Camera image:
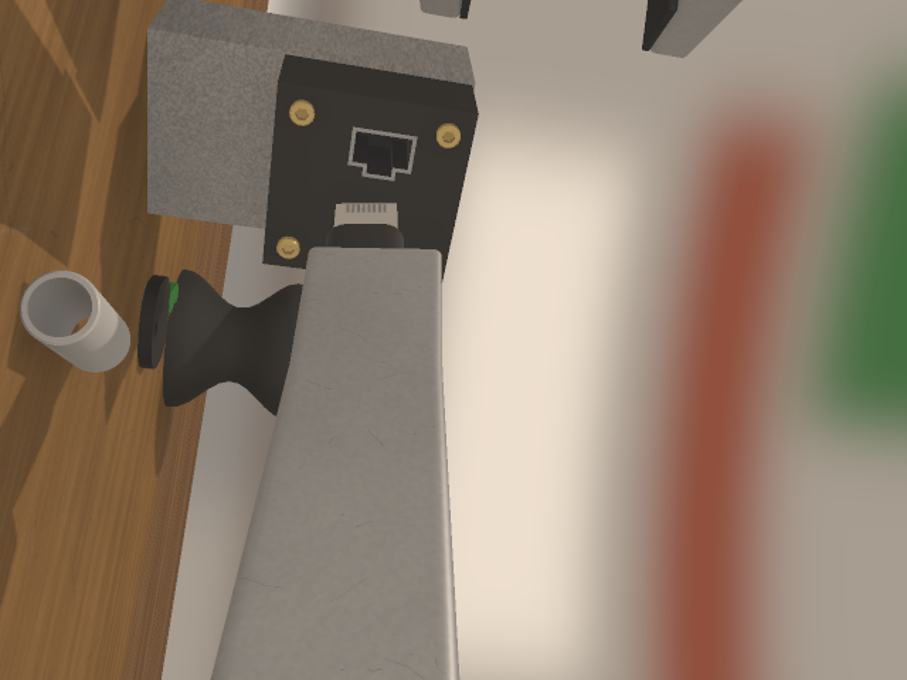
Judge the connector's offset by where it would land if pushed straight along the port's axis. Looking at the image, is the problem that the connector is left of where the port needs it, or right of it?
It's left of it.

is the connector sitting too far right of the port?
no

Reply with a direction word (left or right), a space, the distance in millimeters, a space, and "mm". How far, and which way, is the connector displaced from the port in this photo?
left 3 mm

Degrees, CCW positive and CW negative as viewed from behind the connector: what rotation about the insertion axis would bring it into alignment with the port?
-9°

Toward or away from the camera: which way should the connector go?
Toward the camera

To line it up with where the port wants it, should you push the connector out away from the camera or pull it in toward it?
Pull in

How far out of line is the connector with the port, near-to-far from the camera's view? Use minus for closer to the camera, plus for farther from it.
+3 mm
